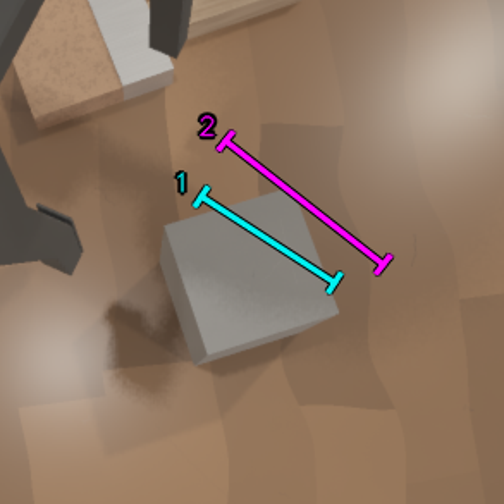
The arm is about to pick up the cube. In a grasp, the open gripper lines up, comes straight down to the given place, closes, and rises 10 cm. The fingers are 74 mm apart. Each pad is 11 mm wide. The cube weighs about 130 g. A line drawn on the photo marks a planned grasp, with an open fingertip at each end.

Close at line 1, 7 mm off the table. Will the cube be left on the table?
Yes.
